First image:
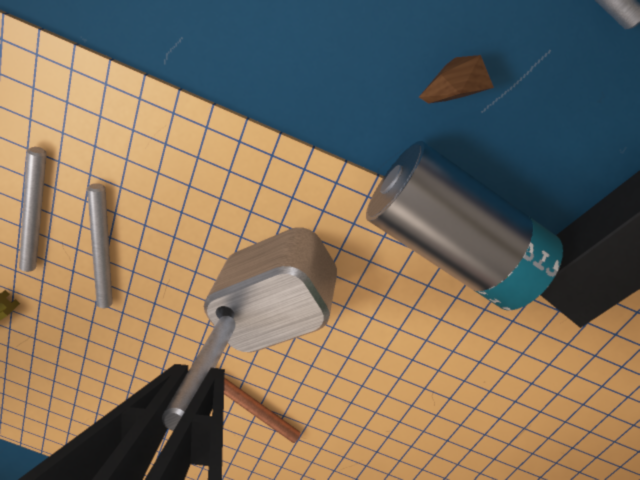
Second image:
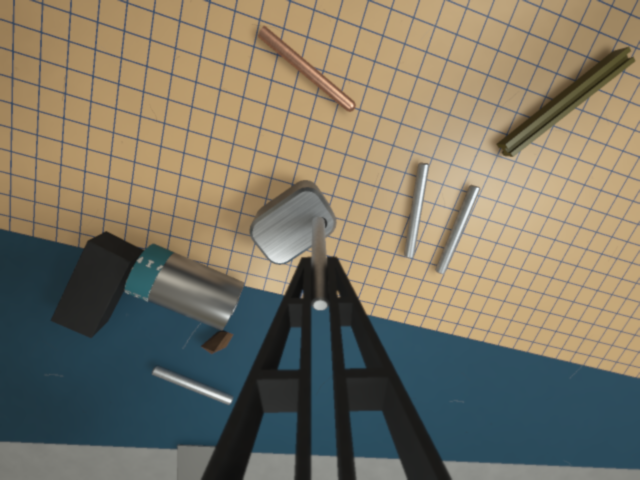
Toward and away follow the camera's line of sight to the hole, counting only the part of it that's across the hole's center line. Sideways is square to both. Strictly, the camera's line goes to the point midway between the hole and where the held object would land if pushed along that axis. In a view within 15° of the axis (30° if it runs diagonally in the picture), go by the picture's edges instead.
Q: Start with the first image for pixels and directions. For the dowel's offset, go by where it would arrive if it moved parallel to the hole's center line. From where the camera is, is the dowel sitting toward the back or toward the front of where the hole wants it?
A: back

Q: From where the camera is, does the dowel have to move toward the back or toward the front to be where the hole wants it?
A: front

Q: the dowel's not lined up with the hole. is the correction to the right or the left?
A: to the left

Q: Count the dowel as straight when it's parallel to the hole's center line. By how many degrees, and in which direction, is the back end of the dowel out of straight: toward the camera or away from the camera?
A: 16°, toward the camera
